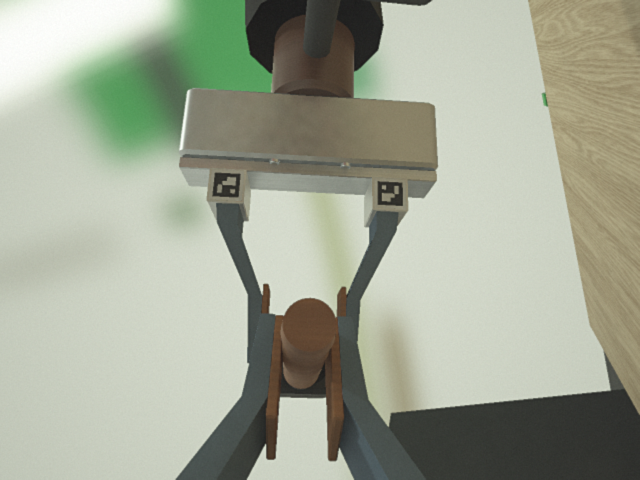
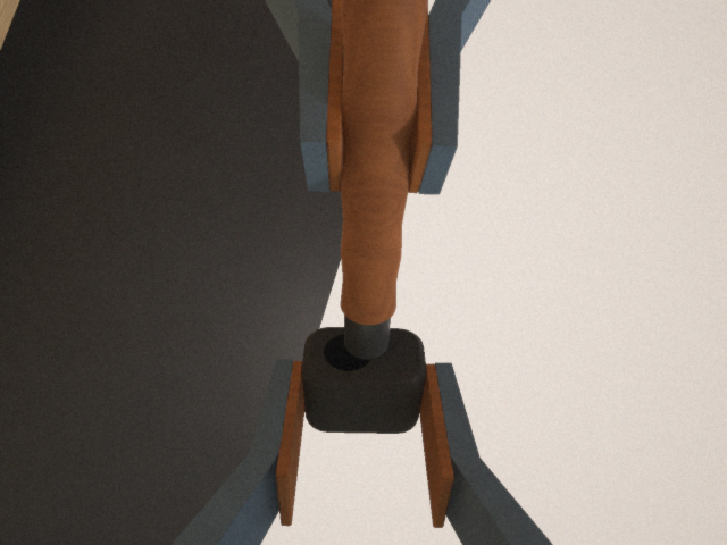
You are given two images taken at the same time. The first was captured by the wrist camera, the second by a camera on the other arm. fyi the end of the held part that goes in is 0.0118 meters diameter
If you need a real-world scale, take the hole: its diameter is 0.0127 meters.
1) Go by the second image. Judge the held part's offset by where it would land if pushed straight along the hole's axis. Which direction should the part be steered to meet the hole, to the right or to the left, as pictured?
It should be steered to the left.

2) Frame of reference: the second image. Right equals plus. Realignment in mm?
-5 mm

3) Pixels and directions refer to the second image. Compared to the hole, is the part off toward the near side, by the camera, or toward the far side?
Toward the far side, 3 mm.

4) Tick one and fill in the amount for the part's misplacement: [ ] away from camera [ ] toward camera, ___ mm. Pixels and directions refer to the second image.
Away from camera, 3 mm

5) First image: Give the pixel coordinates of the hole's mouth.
(312,367)

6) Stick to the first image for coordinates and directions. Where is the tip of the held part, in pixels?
(300,374)

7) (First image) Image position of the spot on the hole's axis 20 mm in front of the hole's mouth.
(314,359)

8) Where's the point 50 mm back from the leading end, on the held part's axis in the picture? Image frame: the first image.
(304,353)

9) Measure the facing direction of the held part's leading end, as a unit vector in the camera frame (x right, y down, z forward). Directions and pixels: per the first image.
[-0.06, 0.40, 0.91]

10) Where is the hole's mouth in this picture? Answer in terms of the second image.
(348,351)

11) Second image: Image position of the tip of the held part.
(366,342)

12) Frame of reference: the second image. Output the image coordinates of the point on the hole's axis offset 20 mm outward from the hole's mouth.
(349,296)

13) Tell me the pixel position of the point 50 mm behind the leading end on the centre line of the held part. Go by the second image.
(375,177)

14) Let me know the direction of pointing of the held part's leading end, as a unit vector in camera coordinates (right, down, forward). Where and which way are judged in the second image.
[-0.03, 0.76, 0.65]

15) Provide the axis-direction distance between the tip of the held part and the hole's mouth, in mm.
0 mm

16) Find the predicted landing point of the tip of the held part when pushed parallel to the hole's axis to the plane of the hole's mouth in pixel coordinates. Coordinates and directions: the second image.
(366,343)

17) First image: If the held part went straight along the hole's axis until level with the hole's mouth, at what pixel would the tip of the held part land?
(300,374)
